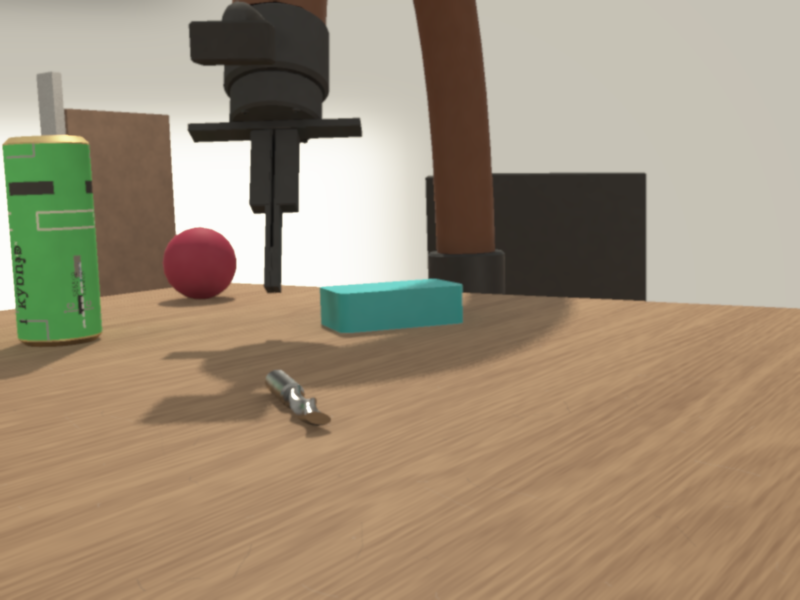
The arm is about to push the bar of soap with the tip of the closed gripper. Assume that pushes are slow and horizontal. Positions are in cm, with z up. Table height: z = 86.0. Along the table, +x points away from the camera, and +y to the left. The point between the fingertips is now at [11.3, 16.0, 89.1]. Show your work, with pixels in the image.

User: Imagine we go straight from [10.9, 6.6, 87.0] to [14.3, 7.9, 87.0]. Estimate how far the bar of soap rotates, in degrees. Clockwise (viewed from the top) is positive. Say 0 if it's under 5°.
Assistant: Center of mass: [390, 304]
Path: [417, 317] to [397, 310]
The line of the push goes through the center of mass.
That leaves almost no lever to turn it.
Answer: 0
